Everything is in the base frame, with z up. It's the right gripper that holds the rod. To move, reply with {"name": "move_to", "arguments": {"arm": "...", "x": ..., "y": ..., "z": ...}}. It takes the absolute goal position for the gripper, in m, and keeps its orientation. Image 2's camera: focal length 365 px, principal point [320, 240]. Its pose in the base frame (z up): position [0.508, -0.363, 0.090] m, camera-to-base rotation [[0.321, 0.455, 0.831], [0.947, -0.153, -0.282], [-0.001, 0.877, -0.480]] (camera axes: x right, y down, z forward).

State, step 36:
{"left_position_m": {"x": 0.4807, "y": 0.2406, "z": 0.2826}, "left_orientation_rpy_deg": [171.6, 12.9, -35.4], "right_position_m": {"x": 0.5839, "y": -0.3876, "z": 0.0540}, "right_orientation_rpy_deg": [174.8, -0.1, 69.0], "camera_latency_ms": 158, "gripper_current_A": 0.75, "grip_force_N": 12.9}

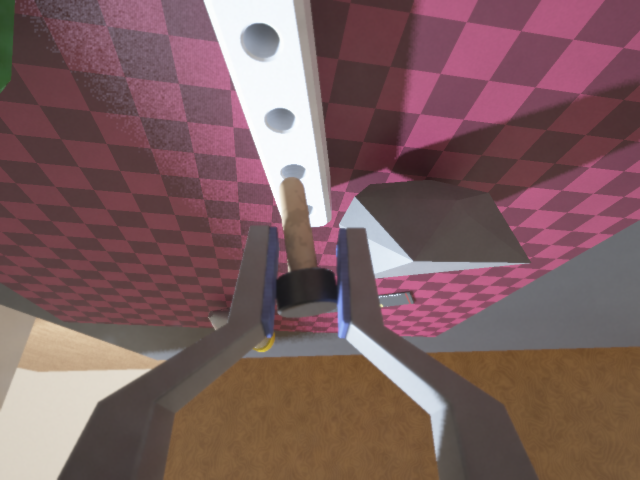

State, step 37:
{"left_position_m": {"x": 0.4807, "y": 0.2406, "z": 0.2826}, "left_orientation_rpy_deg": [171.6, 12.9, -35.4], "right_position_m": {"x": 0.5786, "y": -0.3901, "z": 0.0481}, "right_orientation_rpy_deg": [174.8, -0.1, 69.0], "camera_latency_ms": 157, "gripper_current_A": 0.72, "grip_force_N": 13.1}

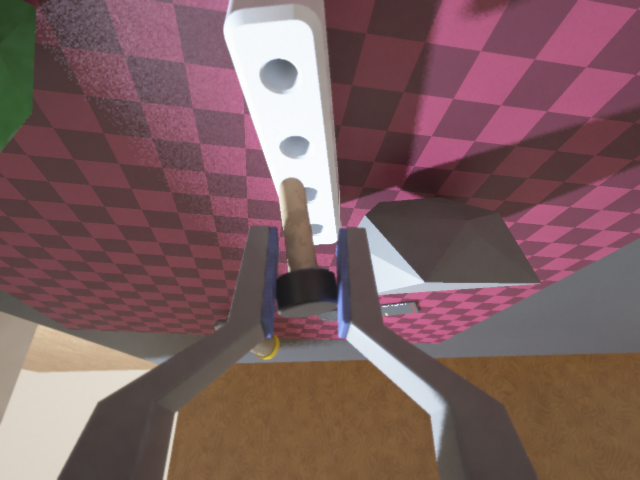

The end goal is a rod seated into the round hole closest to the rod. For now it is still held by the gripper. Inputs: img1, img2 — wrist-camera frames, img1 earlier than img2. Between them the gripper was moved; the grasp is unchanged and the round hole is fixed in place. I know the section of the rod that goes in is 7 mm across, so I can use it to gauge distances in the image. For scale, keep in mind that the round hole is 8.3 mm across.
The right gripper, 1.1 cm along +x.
{"name": "move_to", "arguments": {"arm": "right", "x": 0.5896, "y": -0.3901, "z": 0.0481}}
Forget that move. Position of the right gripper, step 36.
{"x": 0.5839, "y": -0.3876, "z": 0.0540}
